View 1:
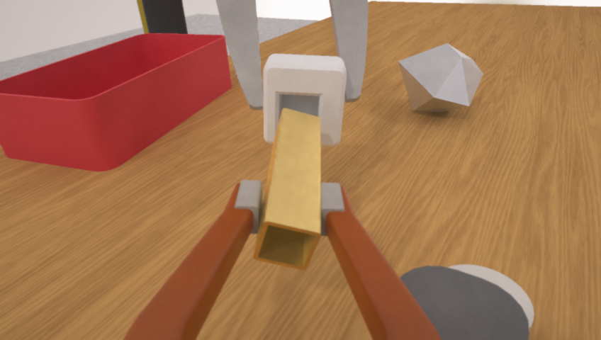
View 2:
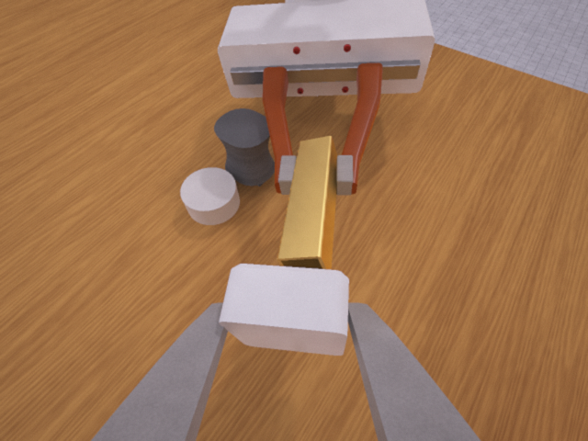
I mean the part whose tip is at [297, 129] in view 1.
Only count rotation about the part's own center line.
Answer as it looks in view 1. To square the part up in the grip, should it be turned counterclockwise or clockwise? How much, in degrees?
Counterclockwise, 13°
